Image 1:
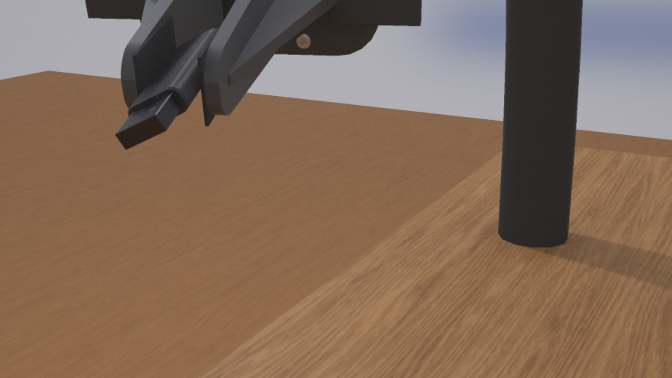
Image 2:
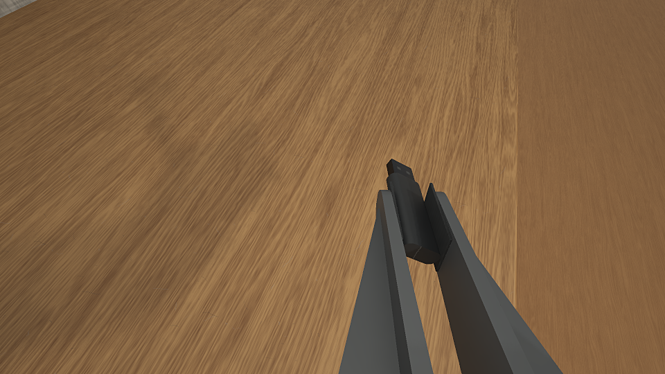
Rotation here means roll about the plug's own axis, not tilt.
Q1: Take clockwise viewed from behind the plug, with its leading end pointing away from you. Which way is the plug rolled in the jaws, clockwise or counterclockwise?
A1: Clockwise
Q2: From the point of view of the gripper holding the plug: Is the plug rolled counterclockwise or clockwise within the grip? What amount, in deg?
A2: 28° clockwise
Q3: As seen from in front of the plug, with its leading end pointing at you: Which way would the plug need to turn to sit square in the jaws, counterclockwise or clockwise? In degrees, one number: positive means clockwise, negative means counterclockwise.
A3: +28
